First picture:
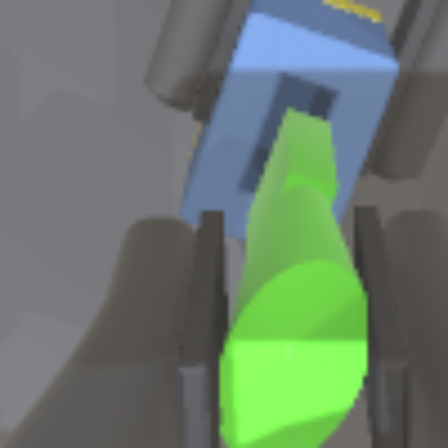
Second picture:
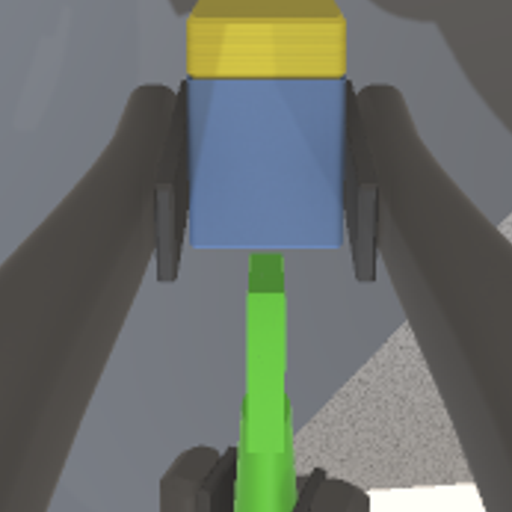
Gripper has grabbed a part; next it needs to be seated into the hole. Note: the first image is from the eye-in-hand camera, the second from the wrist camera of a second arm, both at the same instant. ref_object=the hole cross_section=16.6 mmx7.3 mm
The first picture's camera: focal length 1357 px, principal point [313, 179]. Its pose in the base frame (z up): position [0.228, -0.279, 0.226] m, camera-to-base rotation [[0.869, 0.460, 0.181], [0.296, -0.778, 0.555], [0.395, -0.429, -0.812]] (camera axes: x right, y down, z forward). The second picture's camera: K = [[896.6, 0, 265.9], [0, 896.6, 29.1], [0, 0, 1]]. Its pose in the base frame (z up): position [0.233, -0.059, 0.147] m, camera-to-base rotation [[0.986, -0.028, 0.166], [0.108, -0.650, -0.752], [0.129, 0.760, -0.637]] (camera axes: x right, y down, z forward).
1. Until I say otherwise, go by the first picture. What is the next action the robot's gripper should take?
It's lined up and straight, so slide it straight in.
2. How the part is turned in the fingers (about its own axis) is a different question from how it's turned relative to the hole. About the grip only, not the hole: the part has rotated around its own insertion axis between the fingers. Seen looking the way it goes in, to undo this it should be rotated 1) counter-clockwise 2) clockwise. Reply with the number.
1
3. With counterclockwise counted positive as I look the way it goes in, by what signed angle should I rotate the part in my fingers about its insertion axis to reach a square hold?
21°
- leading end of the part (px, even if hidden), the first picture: [288, 167]
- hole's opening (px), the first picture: [287, 142]
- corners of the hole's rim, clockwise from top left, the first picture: [282, 75], [336, 94], [293, 208], [240, 190]
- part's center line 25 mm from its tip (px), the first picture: [290, 241]
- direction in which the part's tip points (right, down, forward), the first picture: [-0.02, -0.32, 0.95]
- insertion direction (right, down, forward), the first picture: [-0.03, -0.32, 0.95]
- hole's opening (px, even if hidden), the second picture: [266, 209]
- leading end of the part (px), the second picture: [266, 271]
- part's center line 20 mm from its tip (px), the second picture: [266, 392]
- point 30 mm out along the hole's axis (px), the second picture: [266, 392]
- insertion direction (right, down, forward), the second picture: [0.00, -0.99, -0.17]
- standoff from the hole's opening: 10.0 mm
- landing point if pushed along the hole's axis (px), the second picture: [266, 209]
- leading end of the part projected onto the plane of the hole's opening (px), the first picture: [287, 143]
